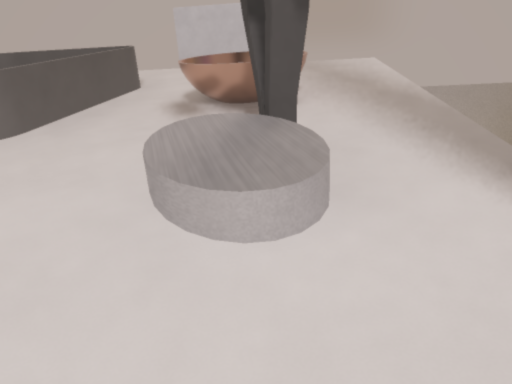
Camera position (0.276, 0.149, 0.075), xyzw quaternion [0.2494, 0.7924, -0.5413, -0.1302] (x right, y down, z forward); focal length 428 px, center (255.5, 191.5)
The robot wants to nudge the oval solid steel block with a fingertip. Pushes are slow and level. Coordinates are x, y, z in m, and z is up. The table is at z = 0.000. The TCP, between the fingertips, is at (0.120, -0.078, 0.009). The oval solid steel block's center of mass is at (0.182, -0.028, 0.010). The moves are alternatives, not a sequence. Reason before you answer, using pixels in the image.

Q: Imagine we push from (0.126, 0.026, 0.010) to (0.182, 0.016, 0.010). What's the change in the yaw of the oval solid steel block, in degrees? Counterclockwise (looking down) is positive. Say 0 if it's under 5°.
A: Center of mass: (232, 160)
Path: (397, 161) to (284, 186)
Looking along the push, its line passes 0.044 m left of the center of mass.
Pushing on the left turns it clockwise.
Answer: -24

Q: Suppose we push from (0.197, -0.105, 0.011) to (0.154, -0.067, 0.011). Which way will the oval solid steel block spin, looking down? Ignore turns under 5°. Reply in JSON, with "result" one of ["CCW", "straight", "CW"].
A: Center of mass: (232, 160)
Path: (150, 135) to (240, 133)
Looking along the push, its line passes 0.047 m left of the center of mass.
Pushing on the left turns it clockwise.
Answer: {"result": "CW"}

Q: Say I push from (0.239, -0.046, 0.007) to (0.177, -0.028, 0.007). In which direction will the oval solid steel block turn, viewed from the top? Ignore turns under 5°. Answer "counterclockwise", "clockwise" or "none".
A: Center of mass: (232, 160)
Path: (107, 186) to (241, 165)
Looking along the push, its line passes 0.001 m left of the center of mass.
That leaves almost no lever to turn it.
Answer: none

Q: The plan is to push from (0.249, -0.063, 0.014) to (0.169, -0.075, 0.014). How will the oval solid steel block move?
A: Center of mass: (232, 160)
Path: (73, 166) to (212, 130)
Looking along the push, its line passes 0.044 m left of the center of mass.
Pushing on the left turns it clockwise.
Answer: It slides, and turns clockwise by about 35° (seen from above).

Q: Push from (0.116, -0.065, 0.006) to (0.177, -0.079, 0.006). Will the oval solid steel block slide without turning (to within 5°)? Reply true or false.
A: Center of mass: (232, 160)
Path: (294, 130) to (198, 145)
Looking along the push, its line passes 0.050 m right of the center of mass.
Pushing on the right turns it counterclockwise.
Answer: false
